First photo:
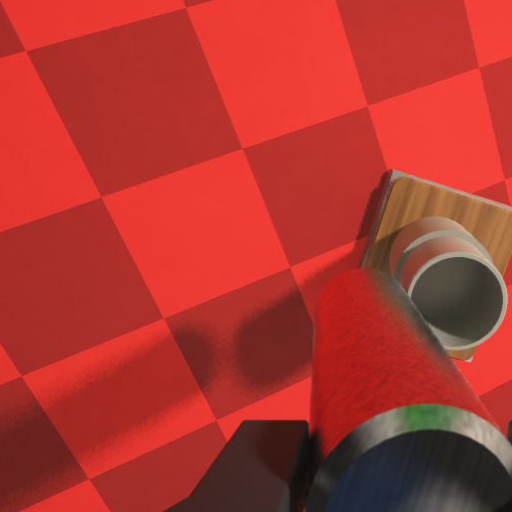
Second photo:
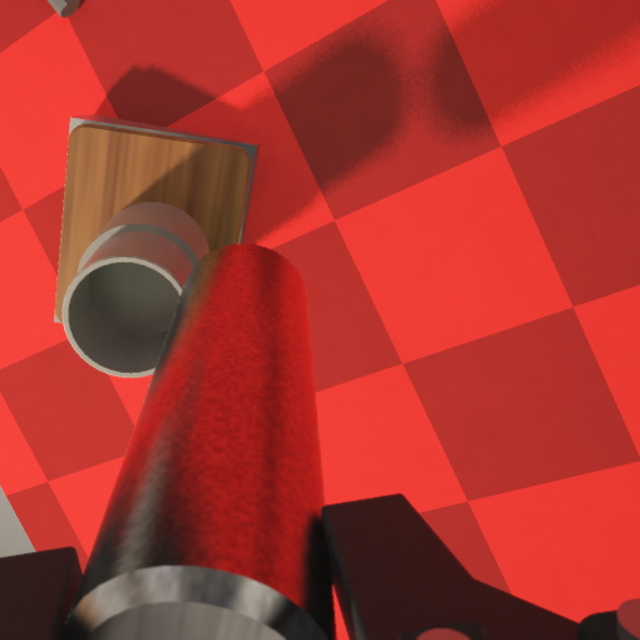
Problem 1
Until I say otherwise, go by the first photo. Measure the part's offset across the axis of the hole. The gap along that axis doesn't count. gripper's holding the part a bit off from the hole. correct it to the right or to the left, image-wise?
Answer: to the right
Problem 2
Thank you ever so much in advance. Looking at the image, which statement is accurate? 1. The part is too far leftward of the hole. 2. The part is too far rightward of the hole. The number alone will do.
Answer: 1
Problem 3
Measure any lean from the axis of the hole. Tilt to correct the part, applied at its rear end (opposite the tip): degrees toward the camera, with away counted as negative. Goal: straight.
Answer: -3°
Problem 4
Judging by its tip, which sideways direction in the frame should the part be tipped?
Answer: Right
